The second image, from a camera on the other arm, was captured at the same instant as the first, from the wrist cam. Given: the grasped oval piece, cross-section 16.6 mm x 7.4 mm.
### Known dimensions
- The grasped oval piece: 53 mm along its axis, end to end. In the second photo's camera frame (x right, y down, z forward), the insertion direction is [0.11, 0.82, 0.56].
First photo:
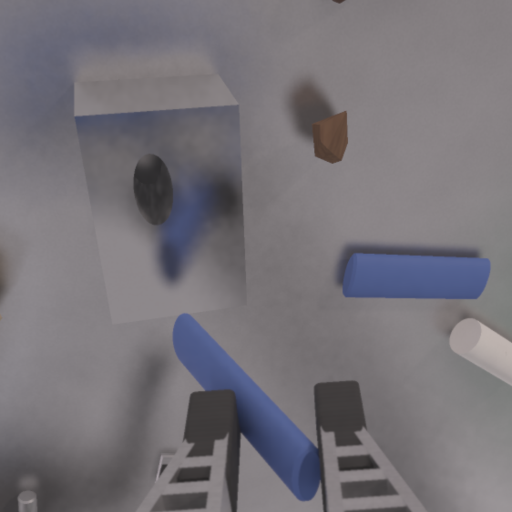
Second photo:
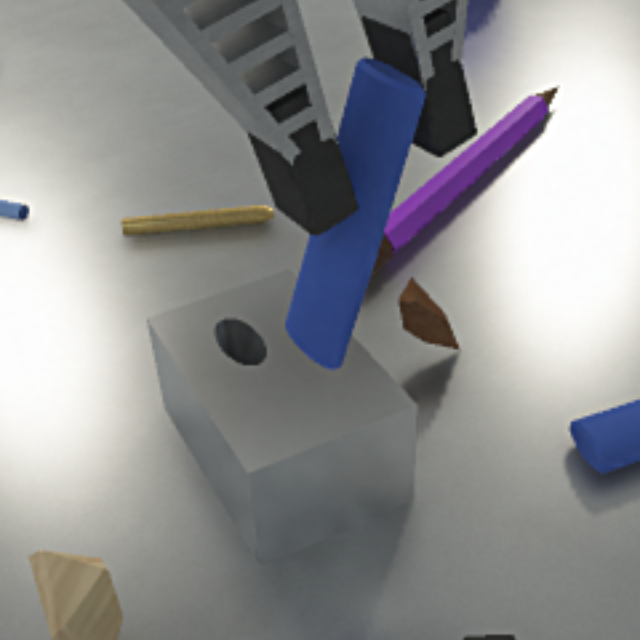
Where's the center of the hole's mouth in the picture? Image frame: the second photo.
[240, 341]

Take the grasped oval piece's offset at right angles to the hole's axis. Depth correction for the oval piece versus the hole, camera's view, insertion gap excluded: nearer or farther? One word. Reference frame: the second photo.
farther

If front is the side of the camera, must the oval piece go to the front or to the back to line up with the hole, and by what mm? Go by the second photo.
To the back, 28 mm.

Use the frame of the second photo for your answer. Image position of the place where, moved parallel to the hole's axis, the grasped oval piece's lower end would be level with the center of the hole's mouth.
[317, 422]

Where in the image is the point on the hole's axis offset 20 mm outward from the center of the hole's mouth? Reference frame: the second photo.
[230, 265]

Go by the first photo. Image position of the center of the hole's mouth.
[153, 190]

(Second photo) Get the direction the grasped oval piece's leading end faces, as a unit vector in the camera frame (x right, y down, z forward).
[-0.21, 0.87, 0.46]

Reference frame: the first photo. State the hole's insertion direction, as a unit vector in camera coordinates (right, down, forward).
[-0.27, -0.55, 0.79]

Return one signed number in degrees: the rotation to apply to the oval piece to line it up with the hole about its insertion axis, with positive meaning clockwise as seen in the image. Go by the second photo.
4

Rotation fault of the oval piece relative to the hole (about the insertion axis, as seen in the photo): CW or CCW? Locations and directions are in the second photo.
CCW

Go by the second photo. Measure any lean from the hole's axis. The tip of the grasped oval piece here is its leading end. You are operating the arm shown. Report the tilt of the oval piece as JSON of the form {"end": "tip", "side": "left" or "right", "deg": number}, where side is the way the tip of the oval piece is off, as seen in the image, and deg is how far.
{"end": "tip", "side": "left", "deg": 18}

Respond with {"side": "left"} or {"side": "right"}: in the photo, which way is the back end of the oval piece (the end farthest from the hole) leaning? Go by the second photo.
{"side": "right"}

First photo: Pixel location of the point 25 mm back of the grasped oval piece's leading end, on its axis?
[236, 395]

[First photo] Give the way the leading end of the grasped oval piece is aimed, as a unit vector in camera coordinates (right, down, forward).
[-0.57, -0.49, 0.66]

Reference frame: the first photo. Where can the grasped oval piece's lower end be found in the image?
[185, 338]

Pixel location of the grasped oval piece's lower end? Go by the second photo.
[311, 347]

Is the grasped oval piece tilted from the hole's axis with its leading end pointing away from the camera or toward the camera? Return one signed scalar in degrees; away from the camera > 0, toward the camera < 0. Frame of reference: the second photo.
-6

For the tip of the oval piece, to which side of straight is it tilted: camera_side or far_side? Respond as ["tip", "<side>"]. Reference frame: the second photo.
["tip", "camera_side"]

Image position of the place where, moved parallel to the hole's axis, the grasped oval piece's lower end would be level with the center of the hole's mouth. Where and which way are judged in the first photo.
[175, 297]

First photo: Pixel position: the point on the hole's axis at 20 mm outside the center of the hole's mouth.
[162, 226]

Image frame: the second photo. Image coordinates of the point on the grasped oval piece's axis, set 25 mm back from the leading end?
[347, 226]
